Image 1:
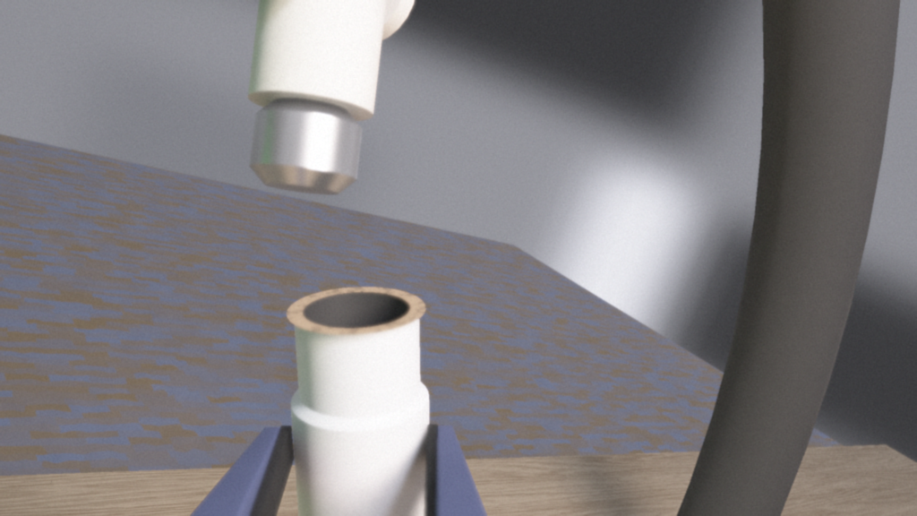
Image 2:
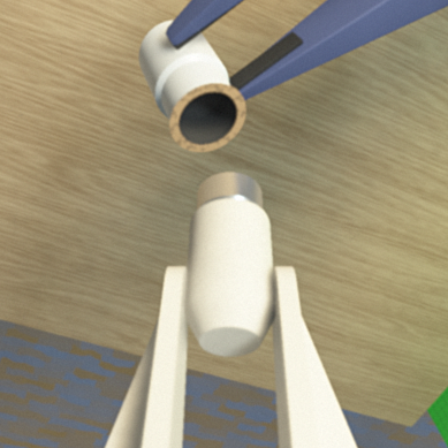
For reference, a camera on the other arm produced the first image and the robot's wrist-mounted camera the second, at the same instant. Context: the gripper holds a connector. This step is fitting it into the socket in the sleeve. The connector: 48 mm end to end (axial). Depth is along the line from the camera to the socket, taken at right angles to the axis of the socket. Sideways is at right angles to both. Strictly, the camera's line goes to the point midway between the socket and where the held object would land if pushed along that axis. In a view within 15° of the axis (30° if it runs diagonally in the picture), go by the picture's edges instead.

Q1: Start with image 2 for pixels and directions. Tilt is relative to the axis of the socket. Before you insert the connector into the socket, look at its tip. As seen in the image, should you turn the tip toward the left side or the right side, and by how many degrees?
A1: The left side, 19 degrees

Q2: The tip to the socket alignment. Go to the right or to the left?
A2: Right

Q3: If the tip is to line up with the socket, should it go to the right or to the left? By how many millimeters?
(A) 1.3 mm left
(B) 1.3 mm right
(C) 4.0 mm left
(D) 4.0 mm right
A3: D

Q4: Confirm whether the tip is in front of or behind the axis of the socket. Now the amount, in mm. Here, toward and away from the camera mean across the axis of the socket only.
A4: Behind, 9.5 mm

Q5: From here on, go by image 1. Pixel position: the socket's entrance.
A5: (356, 309)

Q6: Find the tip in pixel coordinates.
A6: (301, 189)

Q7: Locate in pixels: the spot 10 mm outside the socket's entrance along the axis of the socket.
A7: (354, 252)

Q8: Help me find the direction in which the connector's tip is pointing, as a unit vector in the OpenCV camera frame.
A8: [-0.11, 0.99, -0.03]

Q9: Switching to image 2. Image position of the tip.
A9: (229, 189)

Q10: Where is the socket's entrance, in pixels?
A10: (208, 119)

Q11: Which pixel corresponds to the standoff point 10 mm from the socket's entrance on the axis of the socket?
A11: (219, 138)

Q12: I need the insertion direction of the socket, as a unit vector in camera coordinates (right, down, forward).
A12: [-0.28, -0.70, 0.66]

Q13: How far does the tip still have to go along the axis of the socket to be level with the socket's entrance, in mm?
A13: 19.7 mm

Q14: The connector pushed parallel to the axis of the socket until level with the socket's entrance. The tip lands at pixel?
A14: (208, 147)

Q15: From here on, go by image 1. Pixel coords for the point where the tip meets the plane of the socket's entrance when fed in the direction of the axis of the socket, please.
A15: (308, 299)
